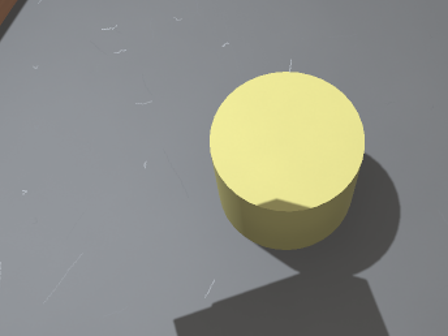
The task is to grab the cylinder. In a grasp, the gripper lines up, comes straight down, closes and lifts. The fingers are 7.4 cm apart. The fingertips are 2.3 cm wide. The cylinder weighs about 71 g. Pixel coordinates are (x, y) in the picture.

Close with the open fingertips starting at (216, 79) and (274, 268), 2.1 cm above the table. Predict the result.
It's held firmly, and lifts cleanly.
